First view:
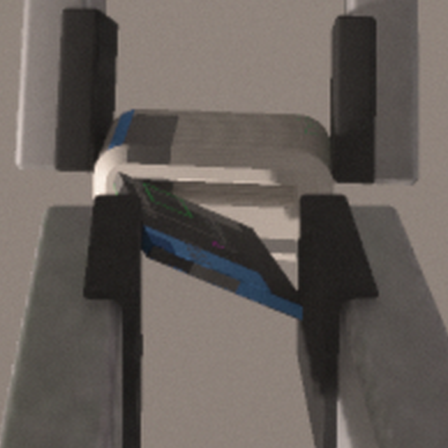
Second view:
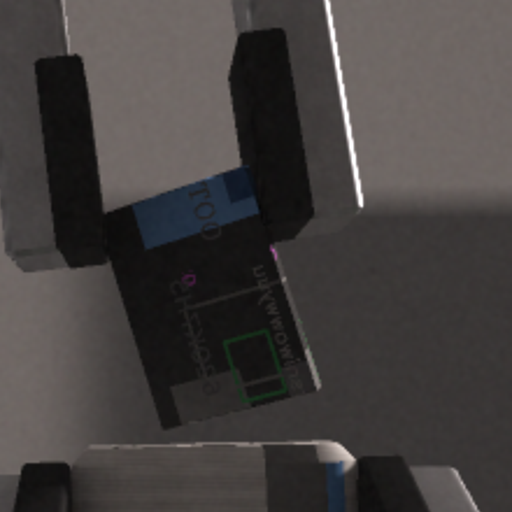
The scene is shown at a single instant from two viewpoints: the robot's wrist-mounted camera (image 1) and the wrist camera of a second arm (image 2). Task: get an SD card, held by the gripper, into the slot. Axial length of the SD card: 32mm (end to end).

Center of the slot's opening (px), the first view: x=215, y=192
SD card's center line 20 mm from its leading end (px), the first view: x=210, y=251
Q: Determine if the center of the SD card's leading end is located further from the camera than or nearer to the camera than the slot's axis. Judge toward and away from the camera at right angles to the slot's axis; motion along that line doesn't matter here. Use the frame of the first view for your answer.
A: Further
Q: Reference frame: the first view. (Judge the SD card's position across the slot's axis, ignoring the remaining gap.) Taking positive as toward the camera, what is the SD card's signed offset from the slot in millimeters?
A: -1.1 mm
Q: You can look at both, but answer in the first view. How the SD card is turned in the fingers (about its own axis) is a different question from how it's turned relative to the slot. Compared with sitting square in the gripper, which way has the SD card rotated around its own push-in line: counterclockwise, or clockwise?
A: It has rotated clockwise, by 25.7 degrees.
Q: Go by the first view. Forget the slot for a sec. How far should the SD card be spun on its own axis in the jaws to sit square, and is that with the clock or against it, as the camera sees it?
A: 25.7 degrees against the clock
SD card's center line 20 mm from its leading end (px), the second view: x=196, y=271
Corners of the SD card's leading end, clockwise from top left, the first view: x=117, y=170, x=252, y=227, x=246, y=239, x=112, y=182
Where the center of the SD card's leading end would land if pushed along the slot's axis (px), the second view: x=242, y=444
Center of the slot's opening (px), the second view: x=206, y=445
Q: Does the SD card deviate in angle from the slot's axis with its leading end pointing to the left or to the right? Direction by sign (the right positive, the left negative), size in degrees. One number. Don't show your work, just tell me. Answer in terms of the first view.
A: -15.0
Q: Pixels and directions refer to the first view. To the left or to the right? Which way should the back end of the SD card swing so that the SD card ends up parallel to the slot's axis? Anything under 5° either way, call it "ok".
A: Left
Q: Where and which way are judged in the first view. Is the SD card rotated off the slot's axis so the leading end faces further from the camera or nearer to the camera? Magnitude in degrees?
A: Further, 8.3°
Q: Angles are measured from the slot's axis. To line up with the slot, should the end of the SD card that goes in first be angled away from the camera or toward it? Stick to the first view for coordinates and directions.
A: toward
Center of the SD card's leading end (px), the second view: x=240, y=409
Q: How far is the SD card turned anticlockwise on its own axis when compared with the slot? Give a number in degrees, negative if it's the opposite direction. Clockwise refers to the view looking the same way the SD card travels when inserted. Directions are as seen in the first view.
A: -25.9
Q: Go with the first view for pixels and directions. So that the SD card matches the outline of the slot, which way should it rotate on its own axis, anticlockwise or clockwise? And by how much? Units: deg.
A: Anticlockwise, 25.9°
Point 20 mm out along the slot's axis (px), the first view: x=206, y=249
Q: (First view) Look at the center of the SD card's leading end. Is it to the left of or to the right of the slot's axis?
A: Left
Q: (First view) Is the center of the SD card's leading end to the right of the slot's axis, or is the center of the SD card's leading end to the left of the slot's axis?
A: Left
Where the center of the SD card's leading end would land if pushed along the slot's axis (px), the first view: x=185, y=193
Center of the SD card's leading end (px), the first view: x=183, y=205
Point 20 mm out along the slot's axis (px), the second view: x=202, y=299
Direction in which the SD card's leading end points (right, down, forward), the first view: [-0.17, -0.08, 0.98]
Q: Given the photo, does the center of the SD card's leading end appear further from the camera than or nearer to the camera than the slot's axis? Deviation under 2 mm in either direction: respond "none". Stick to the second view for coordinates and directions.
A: none
